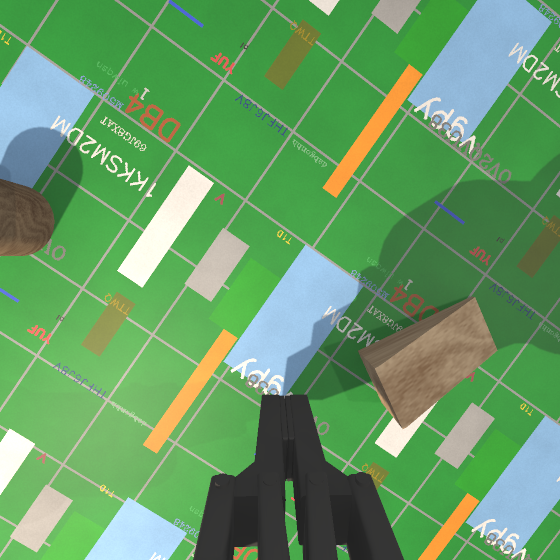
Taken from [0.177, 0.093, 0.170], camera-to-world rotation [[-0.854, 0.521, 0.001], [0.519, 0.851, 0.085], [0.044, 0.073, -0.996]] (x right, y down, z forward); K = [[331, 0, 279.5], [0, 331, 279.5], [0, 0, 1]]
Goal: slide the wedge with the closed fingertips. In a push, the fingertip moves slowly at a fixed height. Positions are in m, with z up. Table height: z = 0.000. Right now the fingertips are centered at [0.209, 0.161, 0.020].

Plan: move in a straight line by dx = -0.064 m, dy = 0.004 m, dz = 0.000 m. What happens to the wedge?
It slides, and turns clockwise by about 30° (seen from above).
